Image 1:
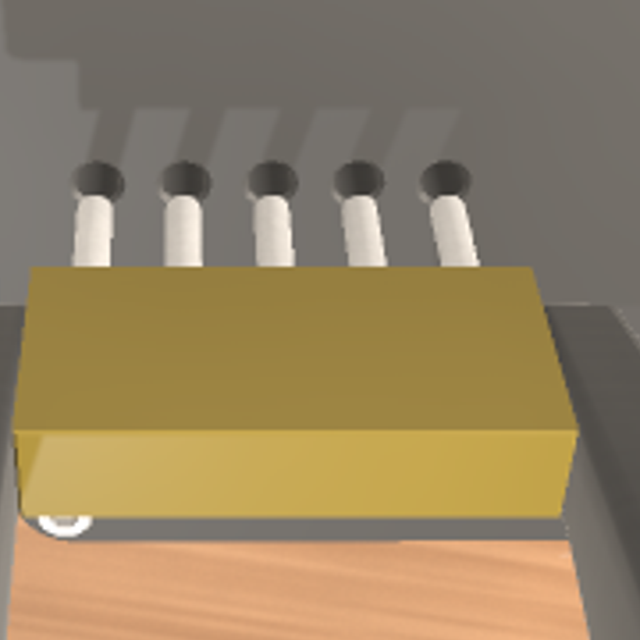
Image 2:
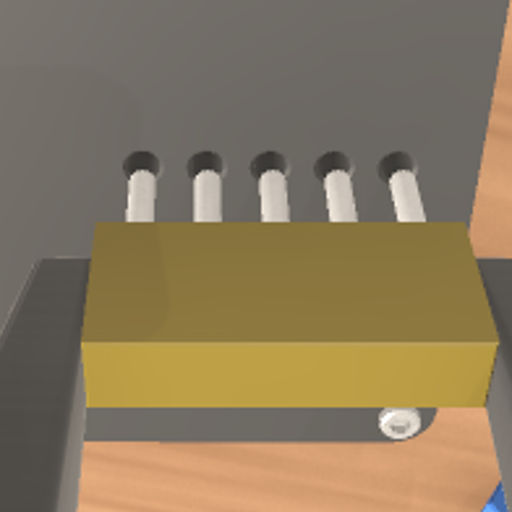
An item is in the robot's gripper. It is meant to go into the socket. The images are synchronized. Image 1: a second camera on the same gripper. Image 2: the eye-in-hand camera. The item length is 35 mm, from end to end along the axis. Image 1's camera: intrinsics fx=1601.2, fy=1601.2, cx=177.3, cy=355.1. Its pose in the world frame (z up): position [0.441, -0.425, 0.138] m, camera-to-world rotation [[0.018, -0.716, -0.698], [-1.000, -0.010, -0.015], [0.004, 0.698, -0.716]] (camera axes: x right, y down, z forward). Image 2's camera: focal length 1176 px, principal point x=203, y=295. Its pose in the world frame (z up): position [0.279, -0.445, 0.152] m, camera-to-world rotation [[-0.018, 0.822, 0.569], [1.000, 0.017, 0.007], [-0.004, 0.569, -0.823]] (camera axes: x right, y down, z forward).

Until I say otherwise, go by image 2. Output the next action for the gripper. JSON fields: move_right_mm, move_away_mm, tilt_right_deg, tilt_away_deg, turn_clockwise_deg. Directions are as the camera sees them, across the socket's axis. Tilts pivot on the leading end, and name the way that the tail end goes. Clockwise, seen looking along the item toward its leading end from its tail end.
{"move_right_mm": -0.1, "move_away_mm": 0.4, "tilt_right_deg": 0, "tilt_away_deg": 0, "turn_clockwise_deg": 0}
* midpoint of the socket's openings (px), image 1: x=270, y=183
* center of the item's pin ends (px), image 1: x=271, y=209
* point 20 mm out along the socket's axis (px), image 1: x=282, y=317
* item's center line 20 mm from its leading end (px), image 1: x=282, y=348
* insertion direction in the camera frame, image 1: [0.00, -0.64, 0.77]
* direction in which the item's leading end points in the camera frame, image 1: [0.00, -0.64, 0.77]
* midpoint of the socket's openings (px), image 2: x=270, y=167
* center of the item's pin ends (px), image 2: x=272, y=181
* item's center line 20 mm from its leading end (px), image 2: x=280, y=282
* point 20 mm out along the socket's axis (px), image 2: x=277, y=265
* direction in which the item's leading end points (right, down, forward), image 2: [0.00, -0.64, 0.77]
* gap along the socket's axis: 3.6 mm
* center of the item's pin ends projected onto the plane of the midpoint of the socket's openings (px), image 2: x=271, y=164
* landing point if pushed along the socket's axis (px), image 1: x=269, y=187
